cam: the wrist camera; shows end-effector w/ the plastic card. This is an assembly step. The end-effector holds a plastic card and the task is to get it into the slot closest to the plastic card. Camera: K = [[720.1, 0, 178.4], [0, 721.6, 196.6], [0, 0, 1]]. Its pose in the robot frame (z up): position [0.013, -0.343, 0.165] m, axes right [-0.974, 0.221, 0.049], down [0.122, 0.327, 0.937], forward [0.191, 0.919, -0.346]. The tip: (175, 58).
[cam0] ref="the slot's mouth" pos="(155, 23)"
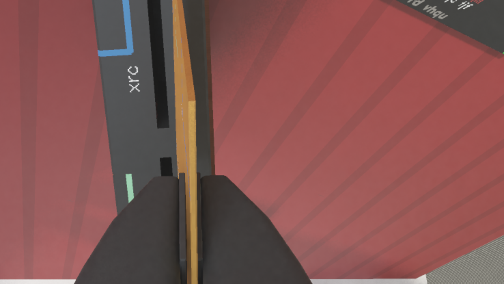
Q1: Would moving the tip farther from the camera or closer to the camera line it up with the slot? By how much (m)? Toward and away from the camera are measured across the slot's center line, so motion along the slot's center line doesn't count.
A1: 0.0069 m closer
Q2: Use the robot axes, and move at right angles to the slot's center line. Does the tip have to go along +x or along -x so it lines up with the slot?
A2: +x
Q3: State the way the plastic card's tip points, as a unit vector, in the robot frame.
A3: [0.13, 0.60, -0.79]
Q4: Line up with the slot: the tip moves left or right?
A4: left
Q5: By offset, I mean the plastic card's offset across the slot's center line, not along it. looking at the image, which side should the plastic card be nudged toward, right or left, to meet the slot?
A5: left
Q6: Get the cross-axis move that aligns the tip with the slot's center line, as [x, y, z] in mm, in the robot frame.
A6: [3.4, -6.3, -4.6]
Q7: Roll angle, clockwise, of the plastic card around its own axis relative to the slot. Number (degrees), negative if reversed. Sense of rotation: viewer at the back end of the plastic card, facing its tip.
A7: 1.9
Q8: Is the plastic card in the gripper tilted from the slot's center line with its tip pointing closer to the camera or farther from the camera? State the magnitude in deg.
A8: 1.6° closer
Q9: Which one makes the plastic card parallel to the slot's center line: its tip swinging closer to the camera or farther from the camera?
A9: farther
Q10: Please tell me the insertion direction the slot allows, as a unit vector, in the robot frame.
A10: [0.12, 0.63, -0.77]
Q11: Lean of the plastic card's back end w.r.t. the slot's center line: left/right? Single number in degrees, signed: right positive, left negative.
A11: 1.2
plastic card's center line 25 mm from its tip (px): (179, 100)
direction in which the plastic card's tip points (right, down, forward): [-0.04, -0.52, 0.85]
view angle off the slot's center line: 16.5°
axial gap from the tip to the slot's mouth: 0.0057 m
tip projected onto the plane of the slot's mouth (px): (175, 50)
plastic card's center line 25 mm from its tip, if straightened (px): (177, 97)
